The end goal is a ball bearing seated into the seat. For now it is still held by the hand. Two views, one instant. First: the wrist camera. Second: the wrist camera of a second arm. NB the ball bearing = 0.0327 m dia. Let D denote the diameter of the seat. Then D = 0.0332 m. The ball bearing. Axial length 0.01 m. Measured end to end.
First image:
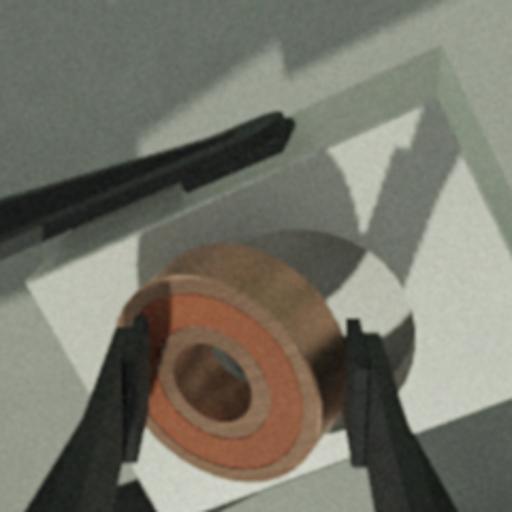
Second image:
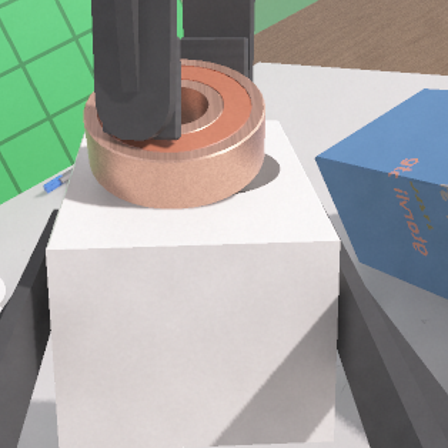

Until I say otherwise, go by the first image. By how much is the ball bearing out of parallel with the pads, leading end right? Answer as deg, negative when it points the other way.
+27
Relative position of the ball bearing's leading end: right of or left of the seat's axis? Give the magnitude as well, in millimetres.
Left, 7 mm
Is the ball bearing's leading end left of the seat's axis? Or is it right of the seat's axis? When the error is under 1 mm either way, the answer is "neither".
Left
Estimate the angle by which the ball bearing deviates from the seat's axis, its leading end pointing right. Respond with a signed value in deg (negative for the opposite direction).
+15
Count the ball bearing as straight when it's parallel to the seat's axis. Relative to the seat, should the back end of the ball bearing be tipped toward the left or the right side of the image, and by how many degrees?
Toward the right side, 15 degrees
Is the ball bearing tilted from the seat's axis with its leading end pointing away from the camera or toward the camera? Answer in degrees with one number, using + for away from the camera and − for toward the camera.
-13
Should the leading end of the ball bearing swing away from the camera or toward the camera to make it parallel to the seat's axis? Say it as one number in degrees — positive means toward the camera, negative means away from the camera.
-13
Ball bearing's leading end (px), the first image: (246, 346)
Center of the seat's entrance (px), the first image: (302, 335)
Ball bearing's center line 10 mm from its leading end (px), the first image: (212, 382)
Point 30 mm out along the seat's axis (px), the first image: (271, 438)
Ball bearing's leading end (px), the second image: (176, 150)
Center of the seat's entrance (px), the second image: (195, 167)
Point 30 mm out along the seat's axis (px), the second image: (193, 15)
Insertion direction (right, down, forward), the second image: [0.01, 0.97, 0.25]
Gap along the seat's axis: 6 mm
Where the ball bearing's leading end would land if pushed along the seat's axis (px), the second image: (177, 179)
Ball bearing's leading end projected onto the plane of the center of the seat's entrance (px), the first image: (253, 329)
